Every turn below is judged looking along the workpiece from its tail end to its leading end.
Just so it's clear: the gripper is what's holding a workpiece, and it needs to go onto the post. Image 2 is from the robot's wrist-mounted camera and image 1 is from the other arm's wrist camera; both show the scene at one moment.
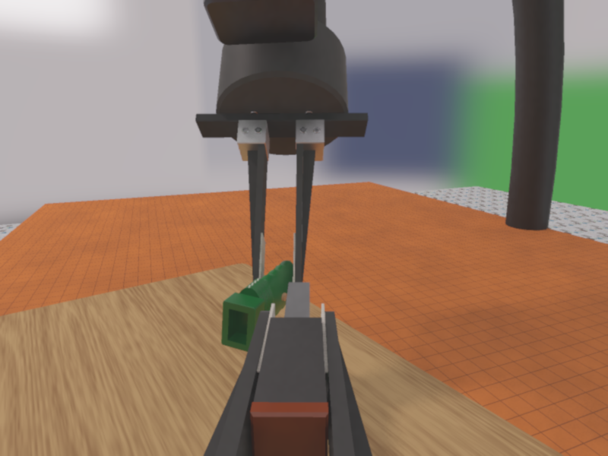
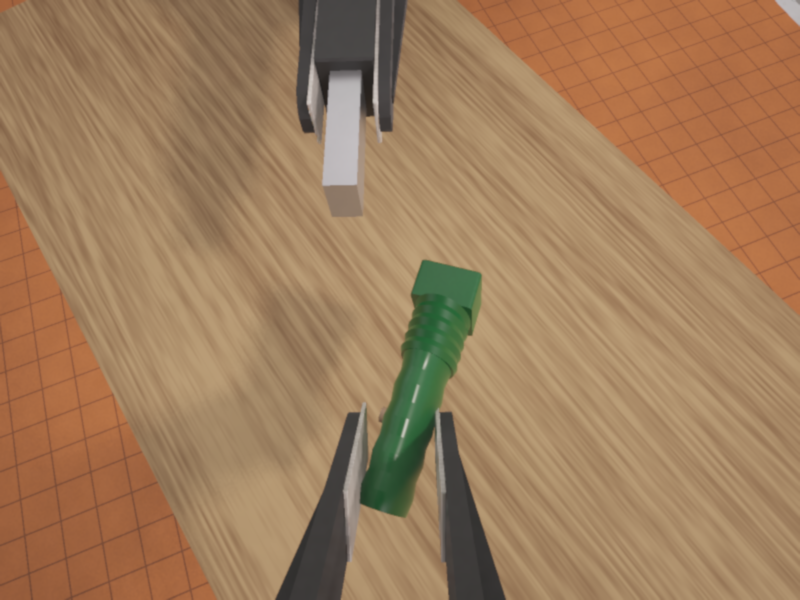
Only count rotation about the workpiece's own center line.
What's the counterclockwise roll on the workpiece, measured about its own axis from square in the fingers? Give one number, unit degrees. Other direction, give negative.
6

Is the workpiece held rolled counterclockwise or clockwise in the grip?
counterclockwise
